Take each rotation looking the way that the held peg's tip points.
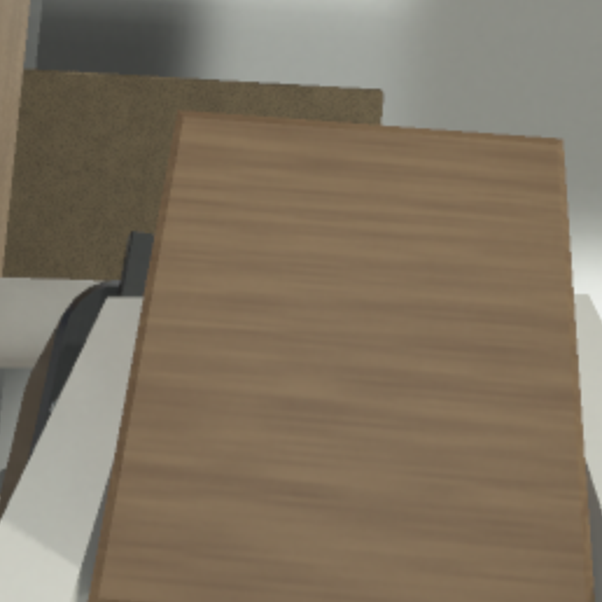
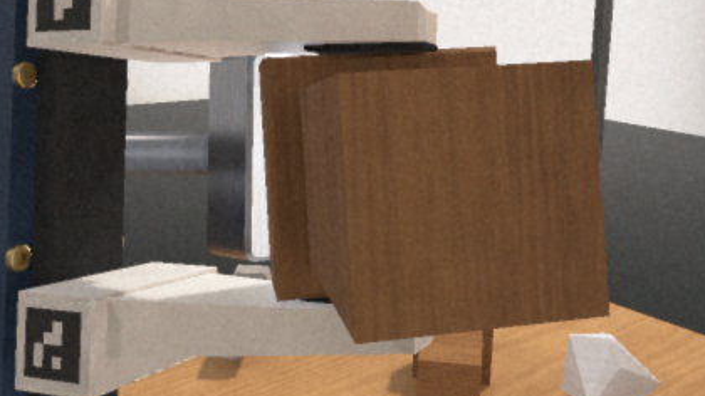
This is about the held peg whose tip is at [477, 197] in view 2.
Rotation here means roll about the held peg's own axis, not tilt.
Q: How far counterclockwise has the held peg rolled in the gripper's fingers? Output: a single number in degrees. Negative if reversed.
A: -4
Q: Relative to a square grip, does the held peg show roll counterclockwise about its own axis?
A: No
